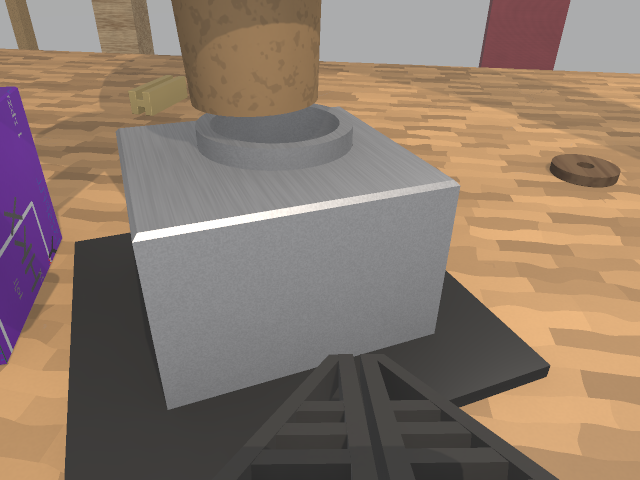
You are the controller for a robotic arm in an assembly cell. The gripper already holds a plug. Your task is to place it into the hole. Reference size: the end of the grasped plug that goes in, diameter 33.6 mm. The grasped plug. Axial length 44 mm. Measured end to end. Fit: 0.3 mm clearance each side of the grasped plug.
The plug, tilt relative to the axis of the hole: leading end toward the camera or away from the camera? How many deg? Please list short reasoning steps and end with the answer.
If it were straight, the plug would be seen about 75° from end-on
It's seen about 75° from end-on
Its upper end leans 75 - 75 = 0°
So: 0°
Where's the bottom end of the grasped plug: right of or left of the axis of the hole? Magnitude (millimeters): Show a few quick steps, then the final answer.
Leading end at (255, 98), hole at (275, 121)
Gap along the axis ≈ 7.0 mm
Pushed straight in, it lands at (256, 125)
Its miss has a component of 18.6 px left
Scale that way ≈ 3.84 px/mm
Offset = 18.6 / 3.84 = 4.8 mm
So: left, 4.8 mm
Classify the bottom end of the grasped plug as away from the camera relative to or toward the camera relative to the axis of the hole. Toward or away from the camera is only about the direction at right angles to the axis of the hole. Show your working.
Leading end at (255, 98), hole at (275, 121)
Gap along the axis ≈ 7.0 mm
Pushed straight in, it lands at (256, 125)
Its miss has a component of 4.0 px toward the camera
Scale that way ≈ 1.17 px/mm
Offset = 4.0 / 1.17 = 3.4 mm
So: toward
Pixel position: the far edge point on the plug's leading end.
(255, 83)
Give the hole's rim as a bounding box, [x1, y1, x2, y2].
[209, 103, 339, 143]
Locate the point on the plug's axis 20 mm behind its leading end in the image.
(248, 10)
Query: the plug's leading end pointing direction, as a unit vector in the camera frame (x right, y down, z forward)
[0.01, 0.86, 0.52]
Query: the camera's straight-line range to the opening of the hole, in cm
13.4 cm
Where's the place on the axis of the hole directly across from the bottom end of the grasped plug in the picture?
(274, 94)
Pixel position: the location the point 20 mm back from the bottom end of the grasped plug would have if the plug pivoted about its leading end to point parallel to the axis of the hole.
(250, 10)
